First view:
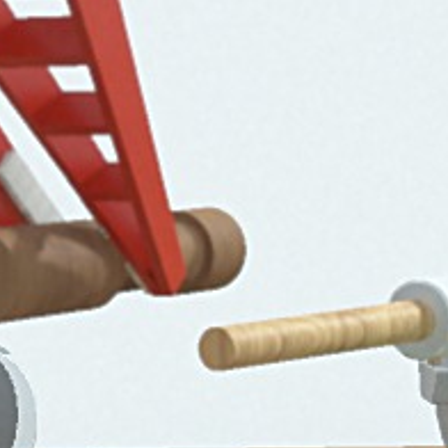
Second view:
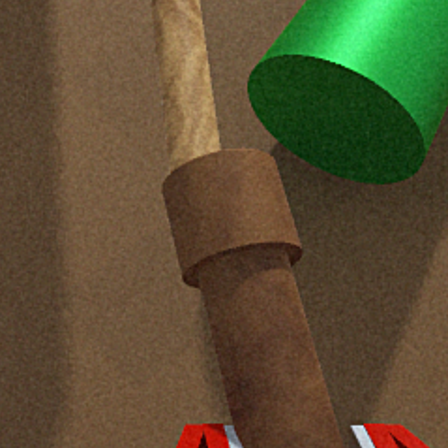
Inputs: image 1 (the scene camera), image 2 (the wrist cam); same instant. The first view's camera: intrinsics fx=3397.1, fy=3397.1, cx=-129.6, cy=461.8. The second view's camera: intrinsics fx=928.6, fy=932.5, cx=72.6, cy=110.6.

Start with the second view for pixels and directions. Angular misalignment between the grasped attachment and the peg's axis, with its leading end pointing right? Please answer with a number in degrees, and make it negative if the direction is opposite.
-6
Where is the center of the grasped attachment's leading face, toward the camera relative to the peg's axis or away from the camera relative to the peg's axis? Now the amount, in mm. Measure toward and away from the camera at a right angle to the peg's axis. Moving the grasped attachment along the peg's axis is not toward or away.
toward, 15 mm
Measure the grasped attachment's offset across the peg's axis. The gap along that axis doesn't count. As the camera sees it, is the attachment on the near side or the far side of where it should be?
the near side
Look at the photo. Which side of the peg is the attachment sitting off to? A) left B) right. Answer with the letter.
B
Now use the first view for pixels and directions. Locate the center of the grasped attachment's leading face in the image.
(210, 248)
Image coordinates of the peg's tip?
(216, 349)
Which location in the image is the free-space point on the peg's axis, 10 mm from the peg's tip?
(178, 354)
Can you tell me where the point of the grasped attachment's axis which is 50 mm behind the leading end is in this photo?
(41, 270)
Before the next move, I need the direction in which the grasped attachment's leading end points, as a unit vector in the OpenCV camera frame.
[0.56, -0.11, 0.82]
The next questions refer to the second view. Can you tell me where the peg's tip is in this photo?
(202, 223)
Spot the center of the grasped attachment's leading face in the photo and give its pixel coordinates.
(218, 175)
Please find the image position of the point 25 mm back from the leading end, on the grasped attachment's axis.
(278, 401)
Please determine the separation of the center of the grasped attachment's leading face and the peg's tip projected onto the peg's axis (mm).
1 mm
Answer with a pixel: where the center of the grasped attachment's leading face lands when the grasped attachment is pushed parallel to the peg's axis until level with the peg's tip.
(217, 168)
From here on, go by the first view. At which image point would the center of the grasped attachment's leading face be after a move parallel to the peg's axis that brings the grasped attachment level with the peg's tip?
(213, 248)
